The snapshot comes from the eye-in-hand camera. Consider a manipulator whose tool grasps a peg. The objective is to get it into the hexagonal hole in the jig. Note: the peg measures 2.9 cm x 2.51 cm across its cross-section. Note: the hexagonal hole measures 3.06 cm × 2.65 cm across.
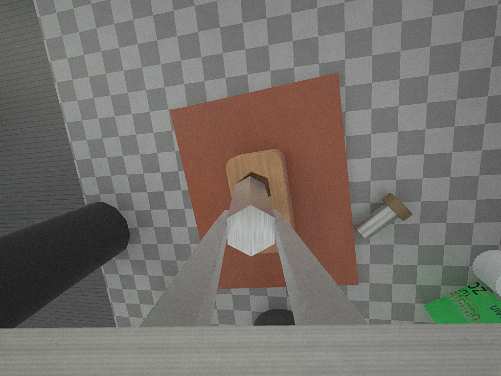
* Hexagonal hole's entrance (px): [254, 189]
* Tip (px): [250, 192]
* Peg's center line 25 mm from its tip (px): [250, 199]
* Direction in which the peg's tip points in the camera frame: [-0.01, -0.22, 0.98]
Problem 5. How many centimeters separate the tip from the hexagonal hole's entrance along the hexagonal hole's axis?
Hard to tell from this far: probably 0.00 to 1.50 cm. A closer look would help.
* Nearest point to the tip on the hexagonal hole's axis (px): [253, 189]
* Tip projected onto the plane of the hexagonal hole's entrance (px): [250, 191]
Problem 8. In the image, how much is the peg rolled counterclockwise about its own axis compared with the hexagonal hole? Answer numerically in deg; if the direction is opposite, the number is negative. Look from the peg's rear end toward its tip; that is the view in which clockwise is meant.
-10
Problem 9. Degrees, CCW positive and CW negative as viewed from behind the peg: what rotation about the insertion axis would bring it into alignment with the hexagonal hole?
10°
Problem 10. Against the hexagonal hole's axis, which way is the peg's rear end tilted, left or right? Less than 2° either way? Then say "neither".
Right
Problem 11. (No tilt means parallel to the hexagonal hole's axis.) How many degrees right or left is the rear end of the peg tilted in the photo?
12° right.
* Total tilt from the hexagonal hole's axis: 12°
